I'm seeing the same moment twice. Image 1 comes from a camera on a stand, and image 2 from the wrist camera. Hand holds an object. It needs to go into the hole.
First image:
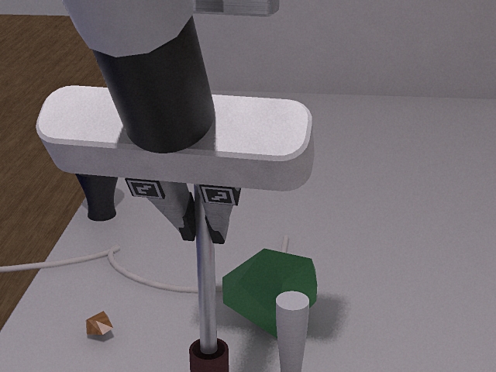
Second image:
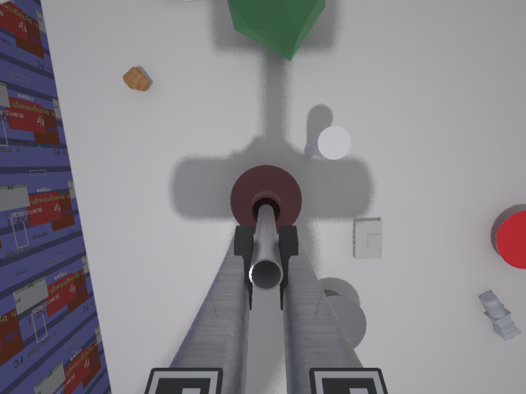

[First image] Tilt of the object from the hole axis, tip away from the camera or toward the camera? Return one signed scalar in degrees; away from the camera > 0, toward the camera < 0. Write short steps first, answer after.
If it were straight, the object would be seen about 52° from end-on
It's seen about 52° from end-on
Its rear end leans 52 - 52 = 0°
=> 0
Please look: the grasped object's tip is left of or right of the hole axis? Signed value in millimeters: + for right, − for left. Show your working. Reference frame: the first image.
Tip at [208, 348], hole at [208, 349]
Gap along the axis ≈ 0.2 mm
Pushed straight in, it lands at [208, 349]
Its miss has a component of 0.0 px left
Scale that way ≈ 1.64 px/mm
Offset = 0.0 / 1.64 = 0.0 mm
=> 0.0
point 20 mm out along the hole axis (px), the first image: [207, 322]
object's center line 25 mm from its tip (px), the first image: [207, 315]
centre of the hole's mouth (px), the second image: [266, 211]
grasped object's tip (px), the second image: [266, 211]
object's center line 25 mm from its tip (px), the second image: [266, 218]
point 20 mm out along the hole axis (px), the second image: [266, 217]
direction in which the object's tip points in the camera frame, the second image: [0.00, -0.13, 0.99]
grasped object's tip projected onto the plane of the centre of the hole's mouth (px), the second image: [266, 211]
